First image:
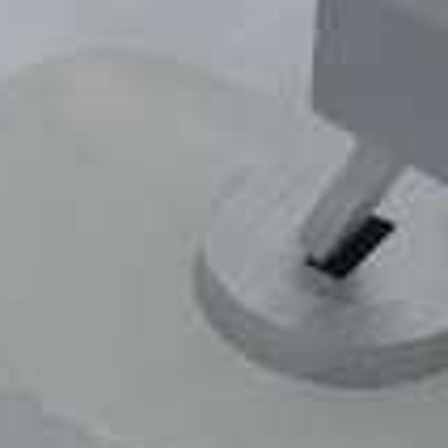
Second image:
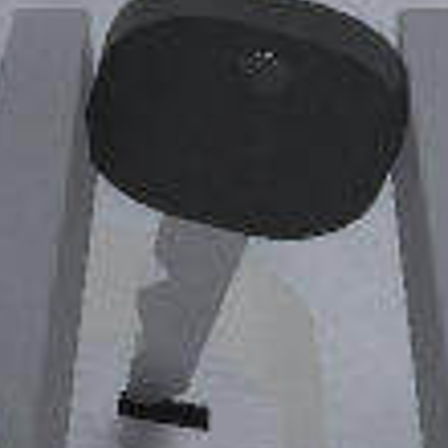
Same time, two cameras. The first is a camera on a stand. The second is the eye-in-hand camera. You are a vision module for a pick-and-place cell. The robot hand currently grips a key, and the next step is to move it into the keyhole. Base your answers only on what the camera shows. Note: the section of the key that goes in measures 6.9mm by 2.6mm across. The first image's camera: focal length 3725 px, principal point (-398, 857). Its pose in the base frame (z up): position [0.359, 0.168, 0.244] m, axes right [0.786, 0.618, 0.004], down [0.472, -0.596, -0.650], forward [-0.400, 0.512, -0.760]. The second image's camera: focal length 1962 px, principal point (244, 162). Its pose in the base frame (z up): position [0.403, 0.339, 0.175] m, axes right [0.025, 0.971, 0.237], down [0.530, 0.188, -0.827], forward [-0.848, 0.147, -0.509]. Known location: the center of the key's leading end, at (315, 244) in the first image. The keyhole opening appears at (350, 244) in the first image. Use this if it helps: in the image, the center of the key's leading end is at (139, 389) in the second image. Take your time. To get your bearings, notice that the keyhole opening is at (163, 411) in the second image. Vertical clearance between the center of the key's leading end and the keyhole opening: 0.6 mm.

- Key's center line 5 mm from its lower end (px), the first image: (346, 200)
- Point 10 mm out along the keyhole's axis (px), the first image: (373, 131)
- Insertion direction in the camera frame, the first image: [0.00, 0.65, 0.76]
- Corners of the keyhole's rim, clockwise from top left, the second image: (119, 391), (208, 406), (209, 432), (118, 416)
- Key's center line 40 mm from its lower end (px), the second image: (255, 85)
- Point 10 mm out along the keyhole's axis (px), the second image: (190, 317)
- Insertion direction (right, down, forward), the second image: [-0.24, 0.83, 0.51]
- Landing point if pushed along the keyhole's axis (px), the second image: (138, 394)
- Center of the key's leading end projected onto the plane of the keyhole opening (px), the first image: (314, 251)
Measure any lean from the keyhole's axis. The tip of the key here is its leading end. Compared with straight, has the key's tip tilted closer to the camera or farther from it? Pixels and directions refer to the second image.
Farther from the camera.
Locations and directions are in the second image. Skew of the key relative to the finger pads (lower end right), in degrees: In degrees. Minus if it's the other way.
-14
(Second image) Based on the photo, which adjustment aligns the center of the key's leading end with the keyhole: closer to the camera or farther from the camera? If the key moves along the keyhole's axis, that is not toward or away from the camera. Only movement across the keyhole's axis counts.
Closer
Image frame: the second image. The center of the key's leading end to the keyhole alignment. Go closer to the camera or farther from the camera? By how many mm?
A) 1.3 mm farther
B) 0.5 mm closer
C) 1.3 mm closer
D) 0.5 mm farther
C
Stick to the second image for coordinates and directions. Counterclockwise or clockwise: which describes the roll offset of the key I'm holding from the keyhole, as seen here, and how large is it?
Clockwise, 5°.
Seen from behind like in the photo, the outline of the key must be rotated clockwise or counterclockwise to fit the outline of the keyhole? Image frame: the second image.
counterclockwise
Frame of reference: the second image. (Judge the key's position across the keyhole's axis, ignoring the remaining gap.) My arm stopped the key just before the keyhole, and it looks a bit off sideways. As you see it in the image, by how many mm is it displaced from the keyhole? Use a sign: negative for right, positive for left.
+2.4 mm
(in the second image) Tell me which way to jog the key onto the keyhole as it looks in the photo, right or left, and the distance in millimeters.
Right, 2.4 millimeters
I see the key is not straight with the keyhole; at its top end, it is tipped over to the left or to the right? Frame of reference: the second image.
It is tipped to the right.
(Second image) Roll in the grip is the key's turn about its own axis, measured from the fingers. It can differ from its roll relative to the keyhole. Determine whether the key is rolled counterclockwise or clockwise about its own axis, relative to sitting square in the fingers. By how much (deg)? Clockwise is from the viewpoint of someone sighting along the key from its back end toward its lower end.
Clockwise, 8°
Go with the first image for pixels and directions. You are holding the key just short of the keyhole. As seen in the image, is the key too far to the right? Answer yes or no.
No
